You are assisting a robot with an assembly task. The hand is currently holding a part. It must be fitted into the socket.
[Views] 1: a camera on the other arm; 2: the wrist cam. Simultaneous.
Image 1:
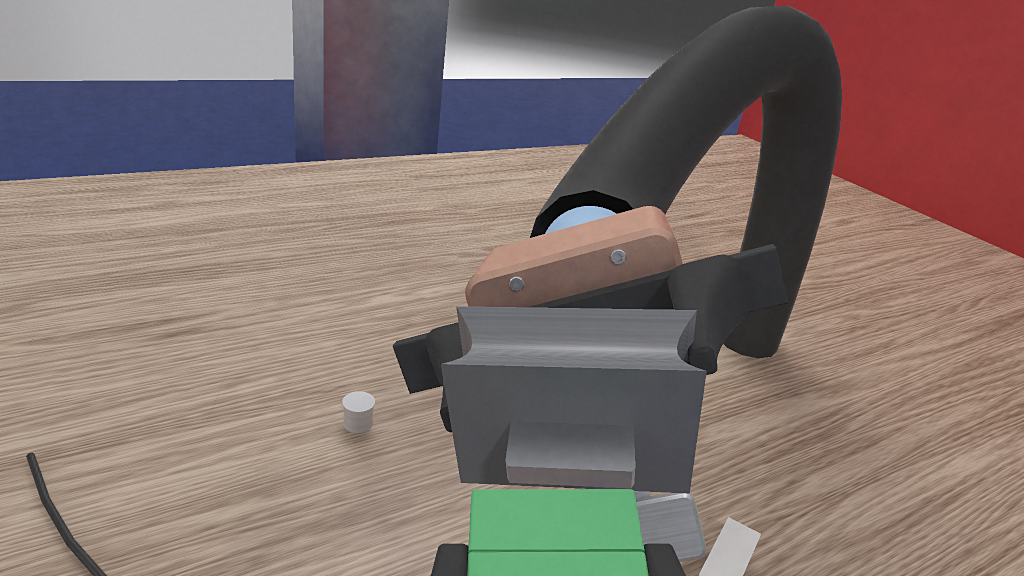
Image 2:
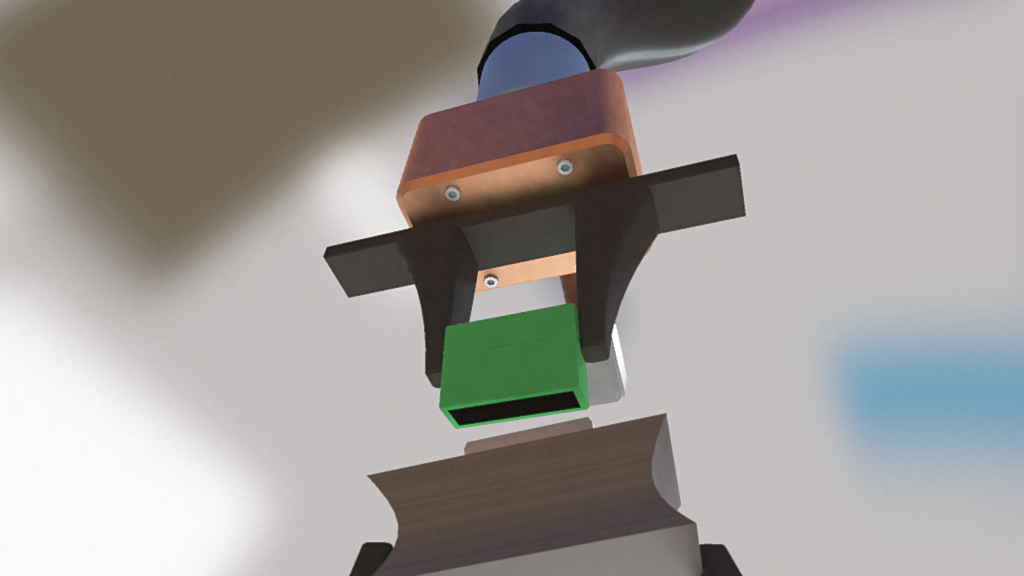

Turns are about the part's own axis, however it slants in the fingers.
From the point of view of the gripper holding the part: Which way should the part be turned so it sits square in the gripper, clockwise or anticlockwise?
Clockwise
